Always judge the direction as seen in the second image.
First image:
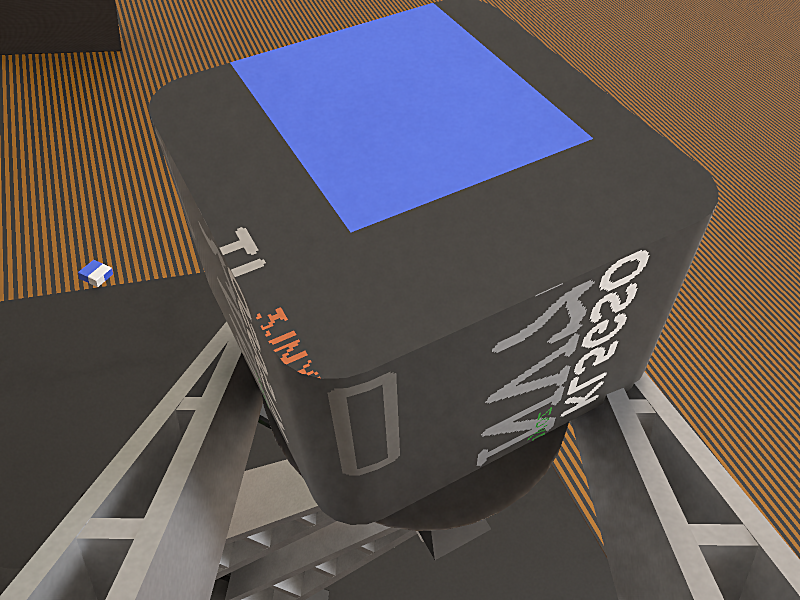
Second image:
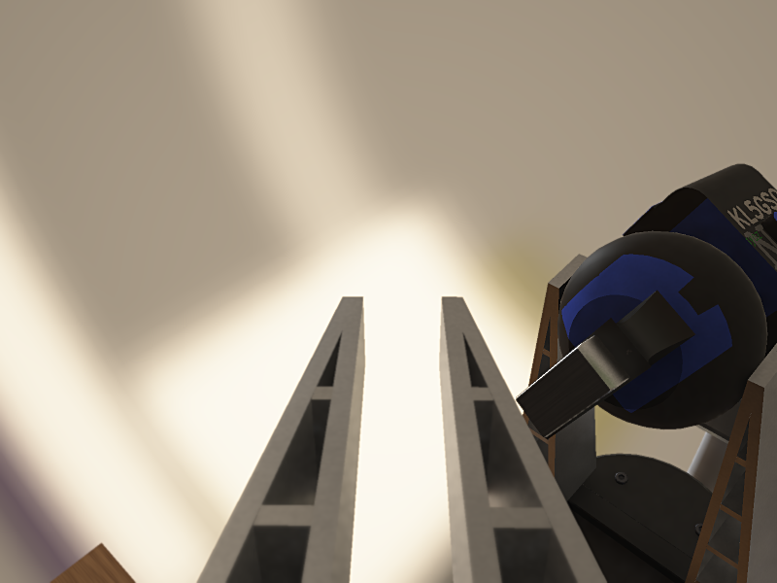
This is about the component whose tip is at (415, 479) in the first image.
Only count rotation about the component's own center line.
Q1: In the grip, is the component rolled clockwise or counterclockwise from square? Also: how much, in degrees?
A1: clockwise, 29°
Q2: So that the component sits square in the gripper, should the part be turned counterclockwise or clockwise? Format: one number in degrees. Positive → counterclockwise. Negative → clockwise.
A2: 29
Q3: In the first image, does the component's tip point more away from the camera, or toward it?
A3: away
